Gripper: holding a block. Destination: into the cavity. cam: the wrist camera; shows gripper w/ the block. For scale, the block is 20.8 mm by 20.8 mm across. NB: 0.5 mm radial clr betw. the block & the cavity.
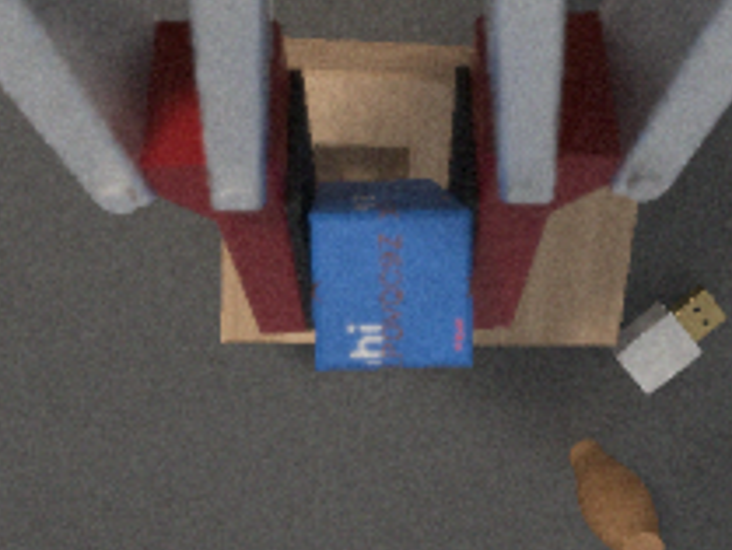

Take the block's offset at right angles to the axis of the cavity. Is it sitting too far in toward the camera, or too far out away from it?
Too far in toward the camera
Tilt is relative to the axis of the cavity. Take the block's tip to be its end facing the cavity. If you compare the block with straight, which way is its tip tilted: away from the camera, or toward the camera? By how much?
Away from the camera, 13 degrees
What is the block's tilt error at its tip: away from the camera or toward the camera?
The tip is off by 13° away from the camera.
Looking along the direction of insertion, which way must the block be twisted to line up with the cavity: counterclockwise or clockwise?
clockwise
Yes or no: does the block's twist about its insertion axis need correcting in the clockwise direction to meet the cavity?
Yes
